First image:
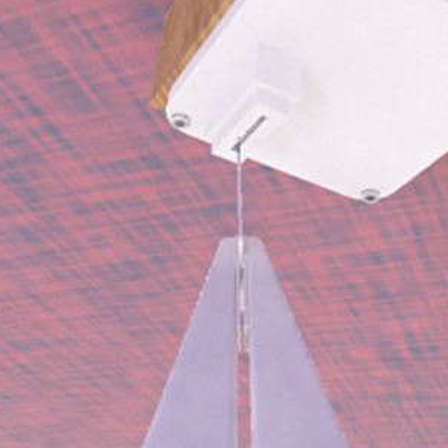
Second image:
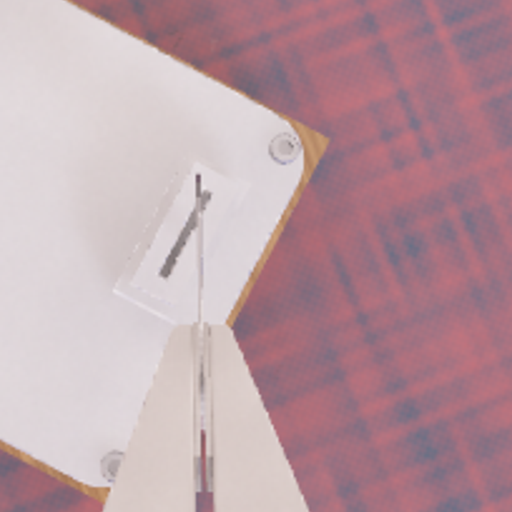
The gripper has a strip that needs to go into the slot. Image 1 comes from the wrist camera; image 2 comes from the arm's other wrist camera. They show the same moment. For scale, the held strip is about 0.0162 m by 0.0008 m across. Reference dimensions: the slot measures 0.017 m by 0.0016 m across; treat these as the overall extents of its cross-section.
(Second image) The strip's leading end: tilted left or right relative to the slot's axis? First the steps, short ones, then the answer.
Leading end at [199, 218]
50 mm back along its center line: [202, 374]
If it were straight, that would be at [236, 178]
The difference has a component of 29.6 px left
At about 7.76 px/mm, that's 29.6 / 7.76 = 3.8 mm
Its tail end leans asin(3.8 / 50) = 4° that way, so its leading end points right
Answer: right

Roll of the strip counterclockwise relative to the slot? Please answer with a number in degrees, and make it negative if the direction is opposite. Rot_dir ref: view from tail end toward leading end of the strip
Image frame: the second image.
31

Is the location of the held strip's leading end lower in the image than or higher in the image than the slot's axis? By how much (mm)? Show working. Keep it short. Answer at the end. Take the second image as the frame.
Leading end at [199, 218], slot at [185, 233]
Gap along the axis ≈ 8.6 mm
Pushed straight in, it lands at [194, 223]
Its miss has a component of 10.3 px toward the top of the picture
Scale that way ≈ 5.75 px/mm
Offset = 10.3 / 5.75 = 1.8 mm
Answer: 1.8 mm higher

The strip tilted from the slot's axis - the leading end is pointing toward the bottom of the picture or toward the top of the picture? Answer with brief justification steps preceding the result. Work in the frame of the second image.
Leading end at [199, 218]
50 mm back along its center line: [202, 374]
If it were straight, that would be at [236, 178]
The difference has a component of 193.0 px toward the bottom of the picture
At about 7.75 px/mm, that's 193.0 / 7.75 = 24.9 mm
Its tail end leans asin(24.9 / 50) = 30° that way, so its leading end points toward the top of the picture
Answer: up

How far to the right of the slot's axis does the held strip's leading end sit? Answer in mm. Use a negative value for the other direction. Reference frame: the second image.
1.5

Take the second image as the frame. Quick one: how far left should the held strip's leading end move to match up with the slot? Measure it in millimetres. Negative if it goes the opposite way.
1.5
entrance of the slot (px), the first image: [248, 135]
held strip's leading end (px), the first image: [239, 166]
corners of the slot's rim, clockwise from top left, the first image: [262, 115], [268, 118], [235, 153], [229, 150]
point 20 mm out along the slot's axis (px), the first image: [241, 201]
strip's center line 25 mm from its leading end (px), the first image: [240, 213]
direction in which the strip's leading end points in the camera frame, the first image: [0.02, -0.43, 0.90]
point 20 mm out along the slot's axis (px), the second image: [196, 222]
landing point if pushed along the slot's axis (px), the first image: [242, 139]
